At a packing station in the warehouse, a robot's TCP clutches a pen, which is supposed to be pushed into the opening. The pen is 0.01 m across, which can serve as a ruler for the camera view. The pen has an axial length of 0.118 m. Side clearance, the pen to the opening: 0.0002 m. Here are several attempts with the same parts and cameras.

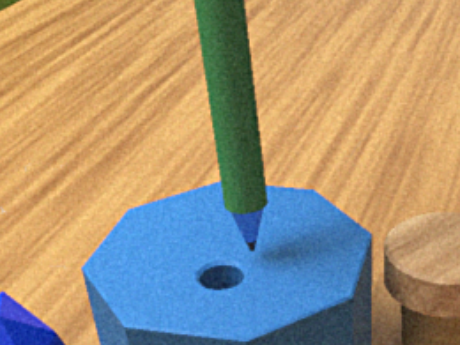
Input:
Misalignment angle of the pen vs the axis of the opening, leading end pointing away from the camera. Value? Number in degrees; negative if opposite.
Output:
-4
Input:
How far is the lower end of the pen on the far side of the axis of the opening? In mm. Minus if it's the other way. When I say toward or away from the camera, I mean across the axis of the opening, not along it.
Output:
5

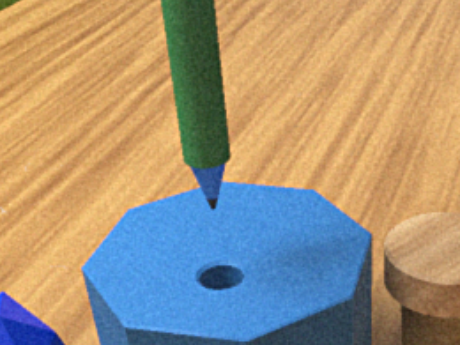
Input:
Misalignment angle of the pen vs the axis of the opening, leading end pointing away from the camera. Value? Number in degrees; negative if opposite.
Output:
0
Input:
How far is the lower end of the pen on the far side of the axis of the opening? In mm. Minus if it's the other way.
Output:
0

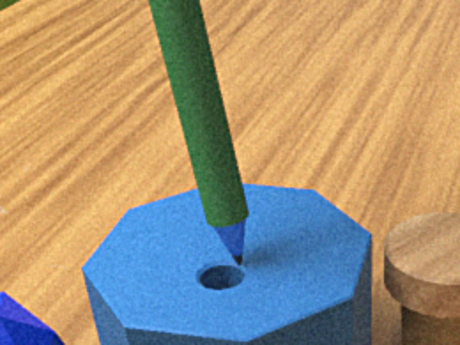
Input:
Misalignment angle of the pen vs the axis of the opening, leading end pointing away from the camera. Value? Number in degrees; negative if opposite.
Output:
-7
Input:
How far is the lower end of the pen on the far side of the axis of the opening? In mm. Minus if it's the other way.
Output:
3

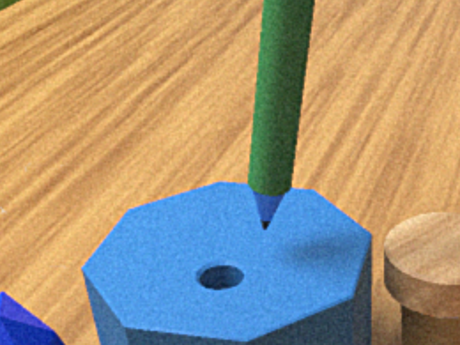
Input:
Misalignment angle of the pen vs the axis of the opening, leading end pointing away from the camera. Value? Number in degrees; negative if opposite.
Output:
4
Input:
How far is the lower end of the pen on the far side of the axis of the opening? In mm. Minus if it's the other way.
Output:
6

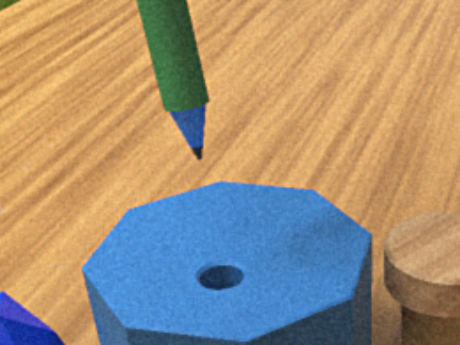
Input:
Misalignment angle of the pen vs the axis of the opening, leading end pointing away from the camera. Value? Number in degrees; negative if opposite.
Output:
-10
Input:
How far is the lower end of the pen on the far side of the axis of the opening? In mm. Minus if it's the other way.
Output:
9

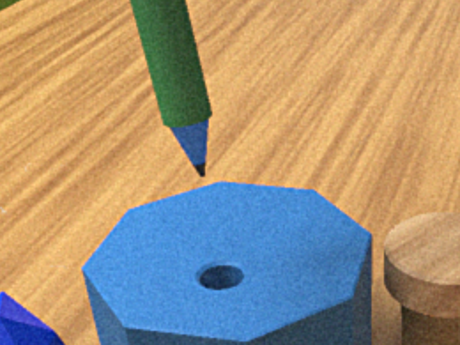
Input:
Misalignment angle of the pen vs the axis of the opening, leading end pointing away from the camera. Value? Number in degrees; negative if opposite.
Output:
-8
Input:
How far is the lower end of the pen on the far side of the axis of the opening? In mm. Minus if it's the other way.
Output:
-6

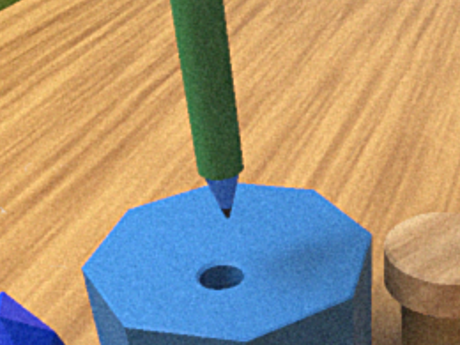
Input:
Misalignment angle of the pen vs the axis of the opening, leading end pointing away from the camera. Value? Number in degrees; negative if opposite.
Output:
1
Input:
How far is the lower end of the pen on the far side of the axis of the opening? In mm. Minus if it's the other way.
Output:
2
